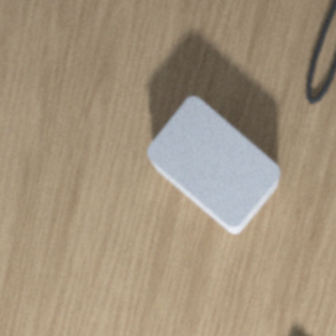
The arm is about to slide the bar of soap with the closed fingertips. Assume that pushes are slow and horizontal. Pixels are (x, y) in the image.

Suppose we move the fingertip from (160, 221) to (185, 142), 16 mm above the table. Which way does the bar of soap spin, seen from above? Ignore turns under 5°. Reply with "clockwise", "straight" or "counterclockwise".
clockwise
